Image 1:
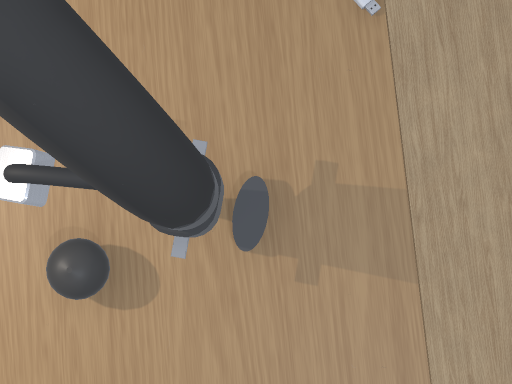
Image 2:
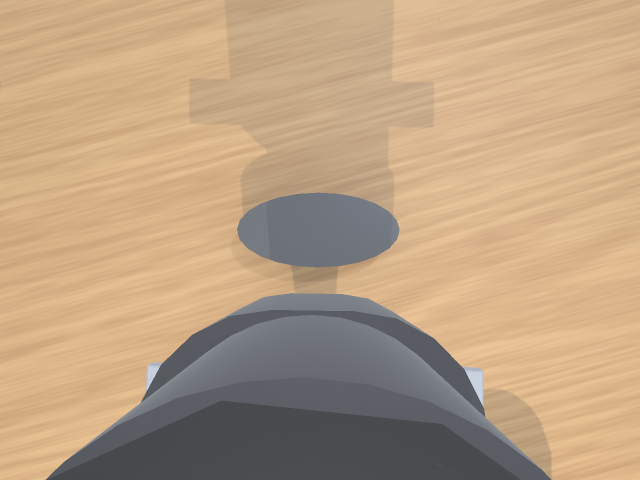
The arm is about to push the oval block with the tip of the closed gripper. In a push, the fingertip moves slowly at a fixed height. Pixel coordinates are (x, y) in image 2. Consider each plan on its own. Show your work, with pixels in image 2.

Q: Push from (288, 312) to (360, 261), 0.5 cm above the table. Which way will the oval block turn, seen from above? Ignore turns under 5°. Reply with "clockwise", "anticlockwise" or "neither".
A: Center of mass: (318, 231)
Looking along the push, its line passes 2.4 cm right of the center of mass.
Pushing on the right turns it counterclockwise.
Answer: anticlockwise

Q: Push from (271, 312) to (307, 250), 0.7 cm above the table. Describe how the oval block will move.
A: Center of mass: (318, 231)
The line of the push goes through the center of mass.
That leaves almost no lever to turn it.
Answer: It slides along with almost no turn.

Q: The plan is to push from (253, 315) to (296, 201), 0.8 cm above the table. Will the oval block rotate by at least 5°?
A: Center of mass: (318, 231)
Looking along the push, its line passes 1.6 cm left of the center of mass.
Pushing on the left turns it clockwise.
Answer: Yes

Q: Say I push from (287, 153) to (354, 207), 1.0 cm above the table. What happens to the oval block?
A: Center of mass: (318, 231)
Looking along the push, its line passes 2.0 cm left of the center of mass.
Pushing on the left turns it clockwise.
Answer: It slides, and turns clockwise by about 20° (seen from above).

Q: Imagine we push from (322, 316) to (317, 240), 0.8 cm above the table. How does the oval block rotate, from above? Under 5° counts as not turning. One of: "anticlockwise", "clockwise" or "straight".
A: Center of mass: (318, 231)
Looking along the push, its line passes 0.1 cm left of the center of mass.
That leaves almost no lever to turn it.
Answer: straight

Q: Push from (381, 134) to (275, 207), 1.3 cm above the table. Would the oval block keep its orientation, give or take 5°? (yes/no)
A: Center of mass: (318, 231)
Looking along the push, its line passes 2.2 cm right of the center of mass.
Pushing on the right turns it counterclockwise.
Answer: no

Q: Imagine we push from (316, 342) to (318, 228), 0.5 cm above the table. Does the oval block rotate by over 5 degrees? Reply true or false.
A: Center of mass: (318, 231)
The line of the push goes through the center of mass.
That leaves almost no lever to turn it.
Answer: false

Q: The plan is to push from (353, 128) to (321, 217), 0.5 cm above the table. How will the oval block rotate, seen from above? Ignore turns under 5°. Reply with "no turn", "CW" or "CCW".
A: Center of mass: (318, 231)
Looking along the push, its line passes 0.1 cm right of the center of mass.
That leaves almost no lever to turn it.
Answer: no turn
